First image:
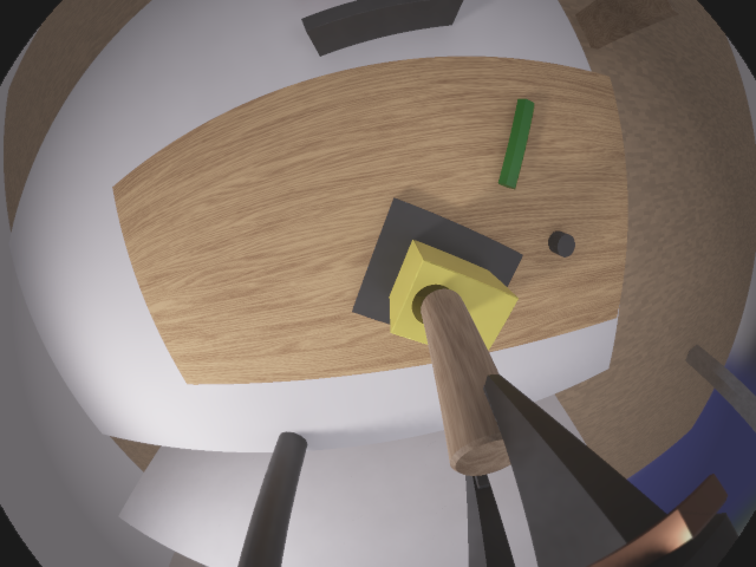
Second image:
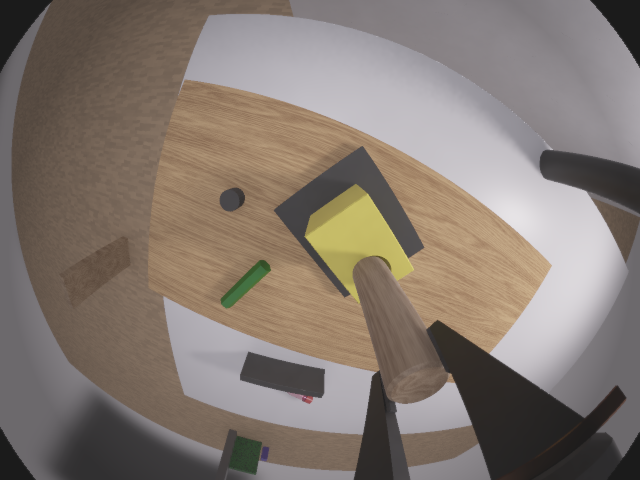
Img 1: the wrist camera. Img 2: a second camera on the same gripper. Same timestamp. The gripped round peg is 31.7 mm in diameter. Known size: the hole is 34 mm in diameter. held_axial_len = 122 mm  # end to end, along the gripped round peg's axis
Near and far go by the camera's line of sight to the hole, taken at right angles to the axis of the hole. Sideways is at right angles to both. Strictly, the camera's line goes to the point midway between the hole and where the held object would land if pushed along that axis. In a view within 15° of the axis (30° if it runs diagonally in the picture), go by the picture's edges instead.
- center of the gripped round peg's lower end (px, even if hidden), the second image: x=369, y=272

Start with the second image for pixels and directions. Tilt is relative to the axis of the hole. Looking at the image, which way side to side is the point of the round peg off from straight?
Left

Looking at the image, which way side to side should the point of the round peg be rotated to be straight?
Right
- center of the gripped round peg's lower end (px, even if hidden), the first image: x=442, y=307
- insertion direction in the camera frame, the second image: [0.02, -0.38, 0.92]
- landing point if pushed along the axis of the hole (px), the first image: x=441, y=305
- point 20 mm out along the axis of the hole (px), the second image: x=377, y=283

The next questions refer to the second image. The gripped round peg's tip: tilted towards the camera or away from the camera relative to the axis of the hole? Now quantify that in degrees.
1.5 degrees away

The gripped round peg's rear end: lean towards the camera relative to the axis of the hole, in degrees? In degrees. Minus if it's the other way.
1.5
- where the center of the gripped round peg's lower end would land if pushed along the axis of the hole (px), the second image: x=368, y=270
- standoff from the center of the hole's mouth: 4 mm
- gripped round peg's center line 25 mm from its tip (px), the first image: x=448, y=325
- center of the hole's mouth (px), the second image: x=373, y=272
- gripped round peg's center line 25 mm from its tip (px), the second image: x=376, y=285
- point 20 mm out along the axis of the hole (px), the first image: x=439, y=318
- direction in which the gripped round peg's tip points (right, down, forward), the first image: [0.03, -0.43, 0.90]
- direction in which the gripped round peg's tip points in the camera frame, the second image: [-0.01, -0.34, 0.94]

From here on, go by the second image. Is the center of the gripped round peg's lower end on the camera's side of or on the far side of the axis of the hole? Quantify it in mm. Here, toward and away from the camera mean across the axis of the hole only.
4 mm to the camera's side

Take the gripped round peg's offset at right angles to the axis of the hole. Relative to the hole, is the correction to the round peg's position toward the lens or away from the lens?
Away from the lens
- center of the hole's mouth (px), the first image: x=434, y=305
